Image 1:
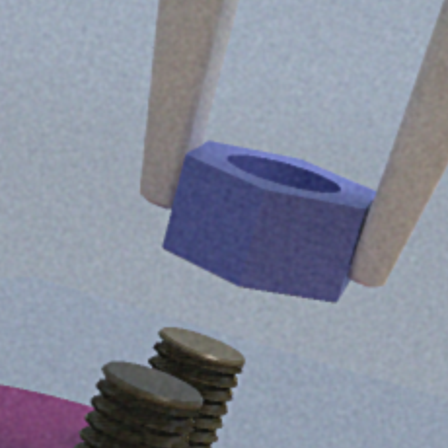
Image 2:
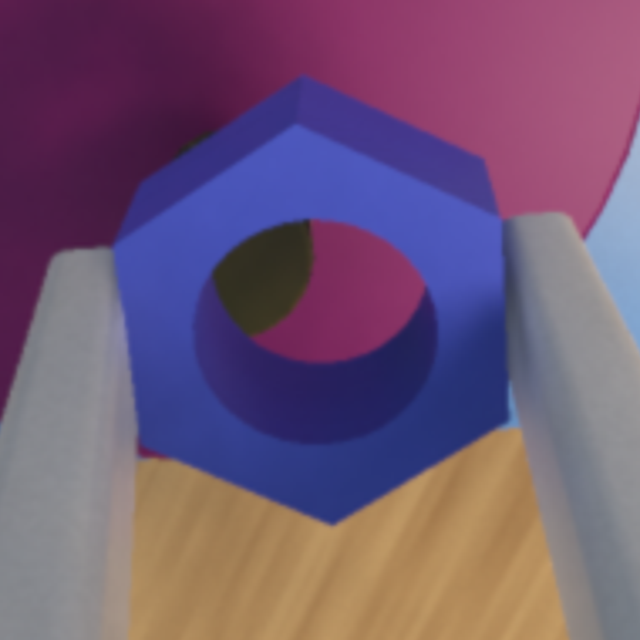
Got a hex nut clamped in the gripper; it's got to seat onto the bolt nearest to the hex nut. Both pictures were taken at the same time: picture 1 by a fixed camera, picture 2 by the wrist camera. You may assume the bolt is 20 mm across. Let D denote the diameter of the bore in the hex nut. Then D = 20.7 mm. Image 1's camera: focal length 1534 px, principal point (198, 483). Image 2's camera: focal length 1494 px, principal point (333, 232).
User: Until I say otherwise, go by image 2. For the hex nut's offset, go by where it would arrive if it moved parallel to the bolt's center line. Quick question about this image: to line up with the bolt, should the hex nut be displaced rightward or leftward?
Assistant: It should be displaced leftward.
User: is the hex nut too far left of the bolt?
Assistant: no
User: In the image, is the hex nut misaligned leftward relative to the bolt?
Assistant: No
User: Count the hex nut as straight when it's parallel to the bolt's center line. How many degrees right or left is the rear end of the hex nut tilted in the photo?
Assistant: 3° left.
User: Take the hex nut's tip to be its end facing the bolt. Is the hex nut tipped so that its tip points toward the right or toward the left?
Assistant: Its tip points toward the right.
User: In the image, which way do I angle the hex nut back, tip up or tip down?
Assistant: Tip down
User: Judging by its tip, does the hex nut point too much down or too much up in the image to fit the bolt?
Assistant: up
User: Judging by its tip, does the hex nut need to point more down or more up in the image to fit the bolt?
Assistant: down
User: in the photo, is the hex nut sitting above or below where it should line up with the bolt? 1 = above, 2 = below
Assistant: 1
